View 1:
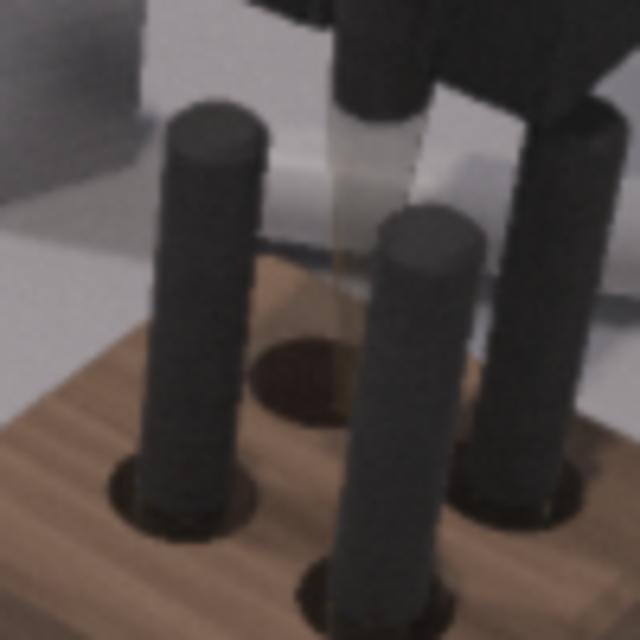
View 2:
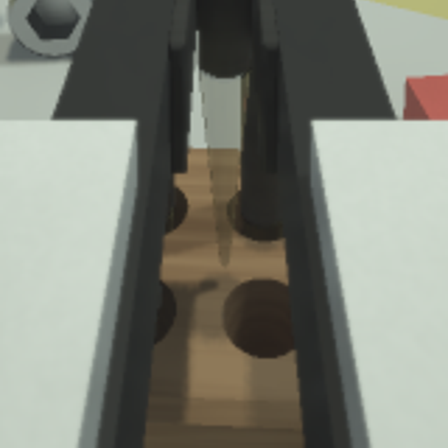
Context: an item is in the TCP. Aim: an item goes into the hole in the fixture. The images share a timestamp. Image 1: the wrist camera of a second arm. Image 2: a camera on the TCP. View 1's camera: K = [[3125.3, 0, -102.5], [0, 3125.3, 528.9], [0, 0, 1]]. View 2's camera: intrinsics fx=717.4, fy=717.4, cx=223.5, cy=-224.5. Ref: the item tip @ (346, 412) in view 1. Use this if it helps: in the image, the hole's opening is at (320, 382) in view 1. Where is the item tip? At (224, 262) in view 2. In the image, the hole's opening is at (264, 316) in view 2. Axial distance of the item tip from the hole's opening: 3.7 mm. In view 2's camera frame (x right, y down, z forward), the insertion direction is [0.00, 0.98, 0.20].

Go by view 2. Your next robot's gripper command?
Tilt the item's top 3 deg toward the viewer, pivoting on its tip. Move the item 6.4 mm to the right and 5.8 mm toward the viewer. Then slide it straight in.
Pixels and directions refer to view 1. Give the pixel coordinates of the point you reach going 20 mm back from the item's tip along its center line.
(365, 236)
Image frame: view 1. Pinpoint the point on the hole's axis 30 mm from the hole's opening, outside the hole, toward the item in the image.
(357, 109)
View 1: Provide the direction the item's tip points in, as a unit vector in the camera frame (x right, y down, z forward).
[0.02, 0.71, 0.71]
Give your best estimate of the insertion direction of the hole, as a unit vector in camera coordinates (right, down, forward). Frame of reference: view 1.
[-0.01, 0.74, 0.67]
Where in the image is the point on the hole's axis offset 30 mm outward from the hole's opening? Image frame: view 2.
(267, 146)
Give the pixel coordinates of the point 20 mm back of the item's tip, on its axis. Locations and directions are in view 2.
(224, 150)
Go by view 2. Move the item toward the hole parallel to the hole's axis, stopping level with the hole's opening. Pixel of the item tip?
(224, 281)
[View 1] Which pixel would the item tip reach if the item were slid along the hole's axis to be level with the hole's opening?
(341, 444)
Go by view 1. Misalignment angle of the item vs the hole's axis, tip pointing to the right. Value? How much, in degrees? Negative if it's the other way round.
+1
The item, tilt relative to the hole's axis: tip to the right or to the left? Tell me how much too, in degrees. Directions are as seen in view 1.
1 deg right
